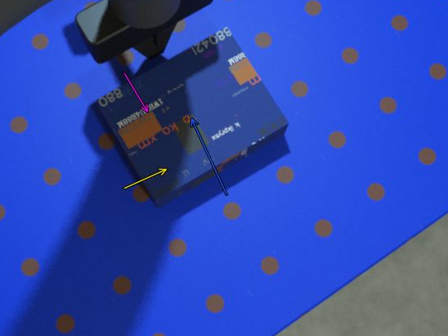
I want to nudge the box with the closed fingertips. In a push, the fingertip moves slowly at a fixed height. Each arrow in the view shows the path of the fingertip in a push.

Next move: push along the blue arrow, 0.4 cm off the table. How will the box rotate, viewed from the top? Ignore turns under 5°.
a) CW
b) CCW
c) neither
c
